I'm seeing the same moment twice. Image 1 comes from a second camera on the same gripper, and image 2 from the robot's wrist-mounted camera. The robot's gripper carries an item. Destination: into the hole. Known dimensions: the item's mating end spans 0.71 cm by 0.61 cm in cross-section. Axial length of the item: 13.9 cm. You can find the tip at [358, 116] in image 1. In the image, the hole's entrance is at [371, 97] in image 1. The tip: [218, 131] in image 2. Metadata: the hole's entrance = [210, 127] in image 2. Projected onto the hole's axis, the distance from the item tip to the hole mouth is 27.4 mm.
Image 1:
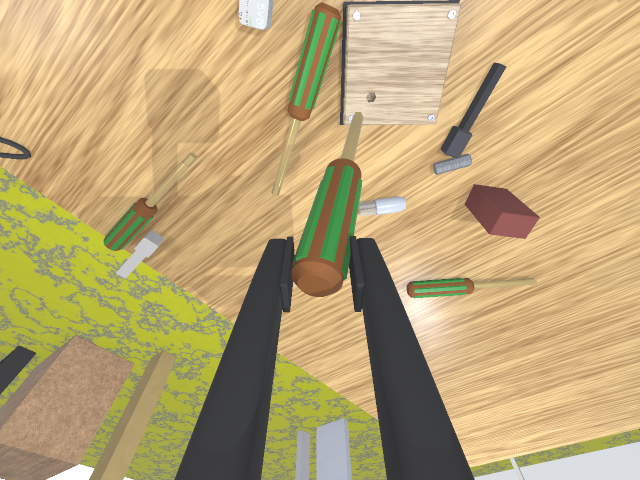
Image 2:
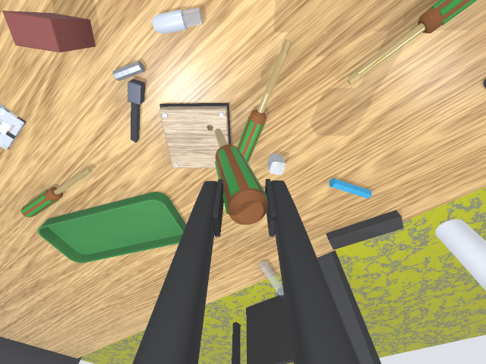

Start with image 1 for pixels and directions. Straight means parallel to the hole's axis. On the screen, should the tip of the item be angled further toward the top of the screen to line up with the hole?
No
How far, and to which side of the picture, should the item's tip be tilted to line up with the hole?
11° to the left
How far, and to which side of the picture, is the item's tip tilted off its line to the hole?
11° to the right
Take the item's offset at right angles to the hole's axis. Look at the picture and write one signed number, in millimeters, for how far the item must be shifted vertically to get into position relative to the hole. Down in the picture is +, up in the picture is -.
-7 mm
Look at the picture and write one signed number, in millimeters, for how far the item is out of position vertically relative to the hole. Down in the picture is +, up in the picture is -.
+7 mm
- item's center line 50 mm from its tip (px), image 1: [348, 153]
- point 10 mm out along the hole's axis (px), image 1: [373, 100]
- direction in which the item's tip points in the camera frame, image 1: [0.19, -0.69, 0.70]
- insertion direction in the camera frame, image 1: [0.00, -0.58, 0.81]
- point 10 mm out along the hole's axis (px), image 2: [208, 131]
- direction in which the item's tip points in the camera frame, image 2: [-0.19, -0.44, 0.88]
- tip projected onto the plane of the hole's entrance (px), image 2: [220, 121]
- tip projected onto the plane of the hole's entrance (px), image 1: [354, 107]
